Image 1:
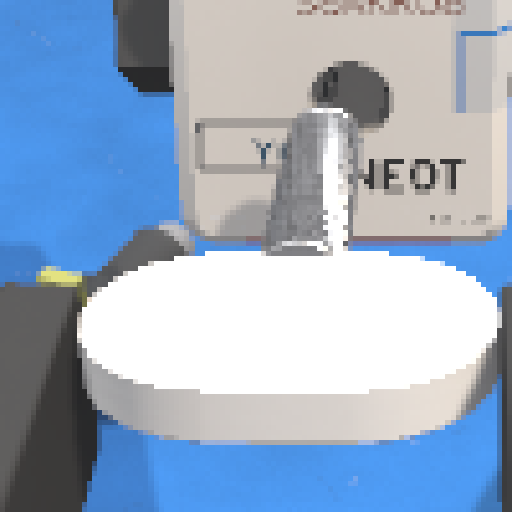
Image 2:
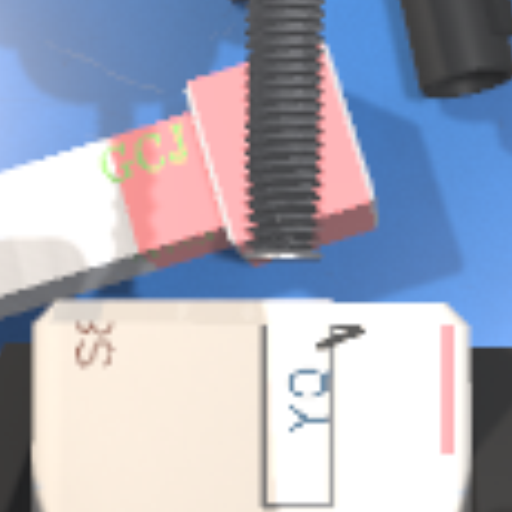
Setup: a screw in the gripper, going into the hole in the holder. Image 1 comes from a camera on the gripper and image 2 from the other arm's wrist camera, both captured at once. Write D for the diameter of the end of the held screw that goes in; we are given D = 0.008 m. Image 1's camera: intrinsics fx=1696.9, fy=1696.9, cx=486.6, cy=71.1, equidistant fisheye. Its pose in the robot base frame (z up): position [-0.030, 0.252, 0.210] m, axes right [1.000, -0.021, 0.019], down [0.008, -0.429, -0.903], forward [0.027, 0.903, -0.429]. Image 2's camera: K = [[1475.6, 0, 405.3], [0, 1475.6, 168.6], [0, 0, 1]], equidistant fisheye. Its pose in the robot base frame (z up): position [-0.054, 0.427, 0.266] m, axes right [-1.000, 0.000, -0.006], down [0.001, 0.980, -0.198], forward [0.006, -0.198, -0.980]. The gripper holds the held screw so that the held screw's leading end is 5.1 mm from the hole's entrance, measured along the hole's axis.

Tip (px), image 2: (282, 259)
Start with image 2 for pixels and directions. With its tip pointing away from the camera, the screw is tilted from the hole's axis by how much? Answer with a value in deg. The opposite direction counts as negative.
2.8
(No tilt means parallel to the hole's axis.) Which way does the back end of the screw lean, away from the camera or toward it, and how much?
Toward the camera, 2.8 degrees.
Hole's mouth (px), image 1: (350, 100)
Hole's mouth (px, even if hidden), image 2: (254, 311)
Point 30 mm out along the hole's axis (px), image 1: (333, 231)
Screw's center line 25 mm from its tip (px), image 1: (307, 241)
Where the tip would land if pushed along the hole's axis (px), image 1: (328, 119)
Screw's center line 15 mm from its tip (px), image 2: (284, 102)
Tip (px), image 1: (325, 139)
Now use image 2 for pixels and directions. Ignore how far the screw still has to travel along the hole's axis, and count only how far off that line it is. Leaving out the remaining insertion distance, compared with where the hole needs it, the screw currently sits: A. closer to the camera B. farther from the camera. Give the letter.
B
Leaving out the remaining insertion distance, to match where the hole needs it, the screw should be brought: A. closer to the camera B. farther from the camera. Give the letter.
A
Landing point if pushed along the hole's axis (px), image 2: (282, 312)
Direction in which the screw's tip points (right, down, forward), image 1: [-0.02, -0.33, 0.94]
